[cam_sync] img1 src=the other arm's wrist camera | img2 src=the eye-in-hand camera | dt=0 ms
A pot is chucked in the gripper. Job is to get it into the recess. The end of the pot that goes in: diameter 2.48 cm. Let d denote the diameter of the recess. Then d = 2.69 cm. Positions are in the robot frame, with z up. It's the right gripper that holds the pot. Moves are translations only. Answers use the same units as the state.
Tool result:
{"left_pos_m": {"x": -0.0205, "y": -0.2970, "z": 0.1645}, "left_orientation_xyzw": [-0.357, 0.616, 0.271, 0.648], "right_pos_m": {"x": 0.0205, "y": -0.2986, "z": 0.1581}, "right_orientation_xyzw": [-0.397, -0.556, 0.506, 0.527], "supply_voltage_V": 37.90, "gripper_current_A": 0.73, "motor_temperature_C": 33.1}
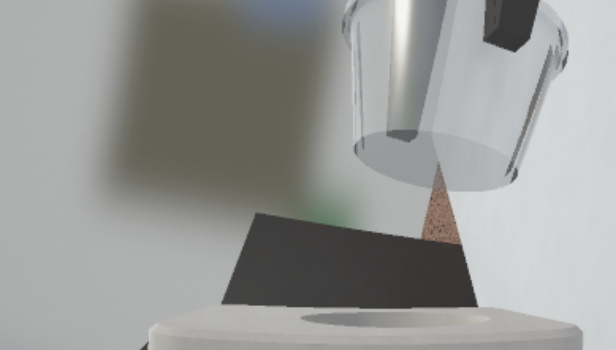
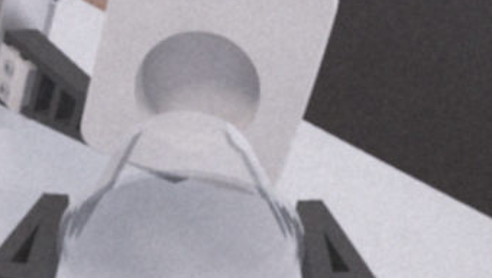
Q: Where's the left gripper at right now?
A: {"x": -0.0205, "y": -0.2970, "z": 0.1645}

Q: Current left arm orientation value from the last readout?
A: [-0.357, 0.616, 0.271, 0.648]

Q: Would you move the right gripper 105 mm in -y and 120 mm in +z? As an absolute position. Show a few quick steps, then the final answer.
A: Now at {"x": 0.0205, "y": -0.2986, "z": 0.1581}
Move by {"x": 0.0000, "y": -0.1050, "z": 0.1200}
x: 0.0205 + 0.0000 = 0.0205
y: -0.2986 - 0.1050 = -0.4036
z: 0.1581 + 0.1200 = 0.2781
=> {"x": 0.0205, "y": -0.4036, "z": 0.2781}
